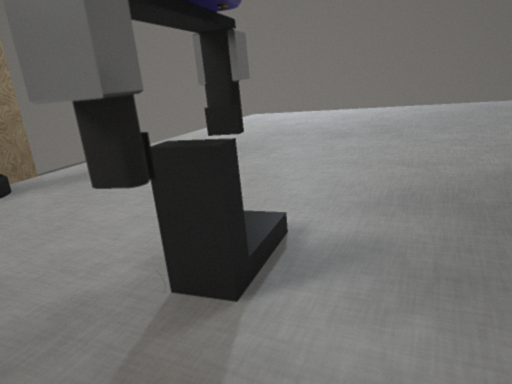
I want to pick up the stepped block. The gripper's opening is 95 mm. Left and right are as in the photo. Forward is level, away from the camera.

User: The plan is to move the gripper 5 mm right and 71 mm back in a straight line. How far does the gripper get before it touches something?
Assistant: About 45 mm
